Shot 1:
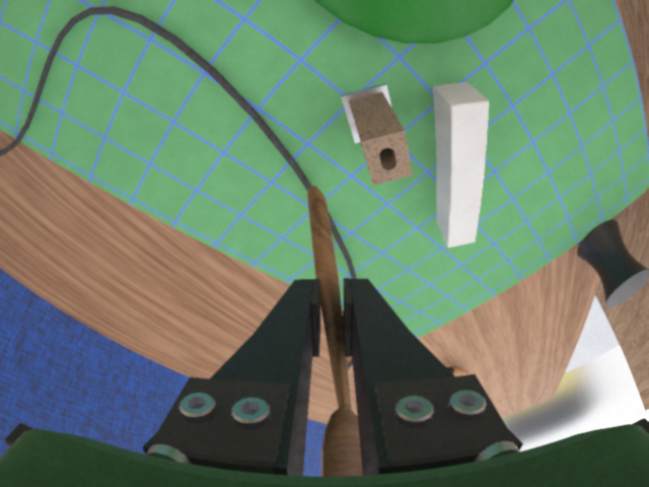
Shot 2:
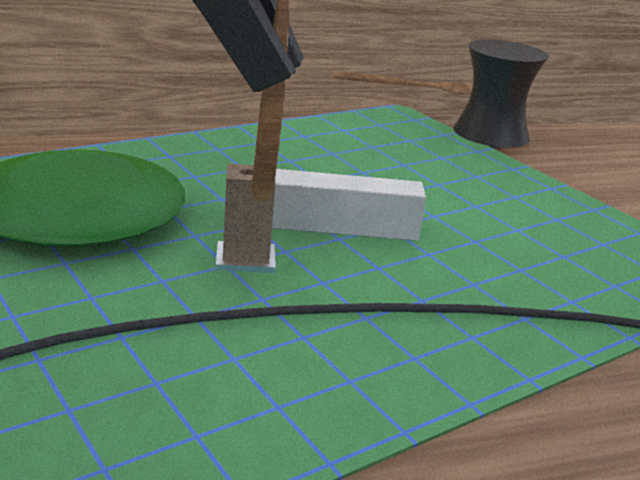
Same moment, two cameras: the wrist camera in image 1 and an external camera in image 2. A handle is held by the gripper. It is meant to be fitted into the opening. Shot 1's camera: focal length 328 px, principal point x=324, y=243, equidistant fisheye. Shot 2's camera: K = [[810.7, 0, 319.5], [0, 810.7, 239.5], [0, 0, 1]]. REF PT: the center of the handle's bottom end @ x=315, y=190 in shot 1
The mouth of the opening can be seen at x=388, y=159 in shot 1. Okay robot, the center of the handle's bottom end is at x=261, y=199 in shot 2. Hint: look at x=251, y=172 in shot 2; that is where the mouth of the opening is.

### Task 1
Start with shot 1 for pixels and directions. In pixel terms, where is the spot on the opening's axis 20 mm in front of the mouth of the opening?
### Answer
x=399, y=189
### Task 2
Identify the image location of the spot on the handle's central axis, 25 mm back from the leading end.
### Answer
x=321, y=233
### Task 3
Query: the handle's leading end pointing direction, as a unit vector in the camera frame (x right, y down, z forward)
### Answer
[-0.10, -0.74, 0.66]
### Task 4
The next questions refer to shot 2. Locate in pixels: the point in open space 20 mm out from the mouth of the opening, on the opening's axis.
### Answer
x=253, y=131
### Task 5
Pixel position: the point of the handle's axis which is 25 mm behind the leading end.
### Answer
x=267, y=144
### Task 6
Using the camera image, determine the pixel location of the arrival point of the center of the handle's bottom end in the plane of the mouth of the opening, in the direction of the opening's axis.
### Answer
x=261, y=202
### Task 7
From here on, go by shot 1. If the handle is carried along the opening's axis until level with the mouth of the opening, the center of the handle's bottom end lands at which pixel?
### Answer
x=315, y=188
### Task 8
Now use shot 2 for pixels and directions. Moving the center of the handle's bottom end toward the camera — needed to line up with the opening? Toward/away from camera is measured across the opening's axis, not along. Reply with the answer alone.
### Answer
No
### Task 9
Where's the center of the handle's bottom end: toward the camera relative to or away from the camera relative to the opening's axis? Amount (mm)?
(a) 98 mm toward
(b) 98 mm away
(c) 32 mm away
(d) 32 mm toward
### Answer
d
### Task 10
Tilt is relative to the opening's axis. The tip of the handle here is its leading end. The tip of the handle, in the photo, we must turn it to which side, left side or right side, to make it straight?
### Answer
right
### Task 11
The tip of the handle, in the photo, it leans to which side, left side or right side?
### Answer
left
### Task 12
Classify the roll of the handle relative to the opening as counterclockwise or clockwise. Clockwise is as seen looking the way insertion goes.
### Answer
Counterclockwise
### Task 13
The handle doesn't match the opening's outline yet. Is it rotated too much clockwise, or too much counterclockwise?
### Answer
It's rotated too much counterclockwise.
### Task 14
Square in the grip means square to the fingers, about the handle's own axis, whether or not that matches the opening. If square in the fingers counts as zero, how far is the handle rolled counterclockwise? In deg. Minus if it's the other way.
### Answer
32
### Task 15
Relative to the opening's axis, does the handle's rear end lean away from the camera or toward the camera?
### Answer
Away
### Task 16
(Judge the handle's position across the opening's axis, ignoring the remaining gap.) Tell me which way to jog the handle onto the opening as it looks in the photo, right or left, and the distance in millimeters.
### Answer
Left, 5 millimeters
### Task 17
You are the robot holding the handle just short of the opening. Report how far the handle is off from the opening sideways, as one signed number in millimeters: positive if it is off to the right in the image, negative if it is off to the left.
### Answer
+5 mm
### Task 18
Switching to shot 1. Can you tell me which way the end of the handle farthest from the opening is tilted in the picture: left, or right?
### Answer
Right
